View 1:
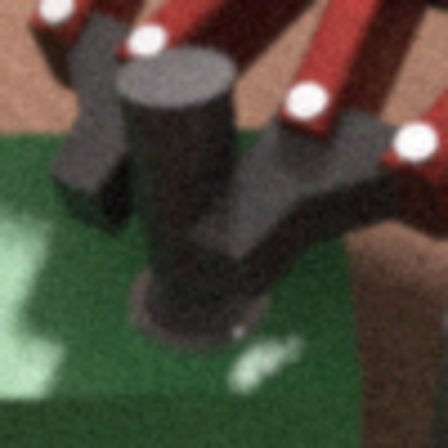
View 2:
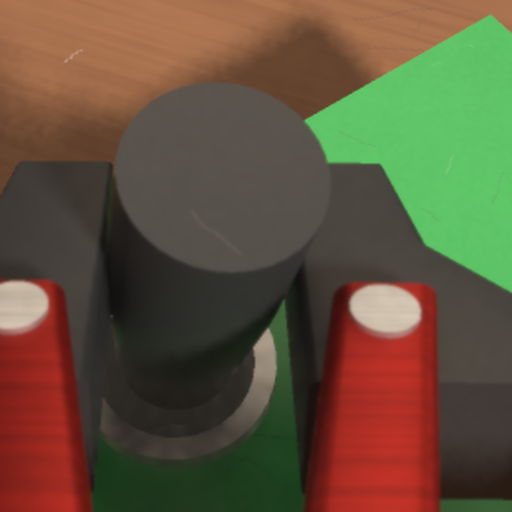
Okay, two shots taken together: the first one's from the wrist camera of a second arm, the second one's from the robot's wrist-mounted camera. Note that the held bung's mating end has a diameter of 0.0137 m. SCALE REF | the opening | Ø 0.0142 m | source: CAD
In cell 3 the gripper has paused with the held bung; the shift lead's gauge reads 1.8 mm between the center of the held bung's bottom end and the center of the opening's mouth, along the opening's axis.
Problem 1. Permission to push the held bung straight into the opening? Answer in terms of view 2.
No. Tilt the held bung's back end 6.5° to the left and 4.3° away from the viewer, pivoting on its leading end. Then push it straight in.
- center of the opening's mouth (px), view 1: (197, 298)
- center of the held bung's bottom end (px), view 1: (196, 288)
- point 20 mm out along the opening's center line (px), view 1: (192, 179)
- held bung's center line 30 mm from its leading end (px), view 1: (175, 87)
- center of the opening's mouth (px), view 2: (174, 359)
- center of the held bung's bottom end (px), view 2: (175, 350)
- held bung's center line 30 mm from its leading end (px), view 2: (220, 183)
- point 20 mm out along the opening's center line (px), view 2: (171, 243)
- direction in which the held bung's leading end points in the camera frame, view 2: [-0.10, 0.59, 0.80]
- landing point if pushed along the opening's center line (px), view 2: (175, 359)
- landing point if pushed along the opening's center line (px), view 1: (196, 298)
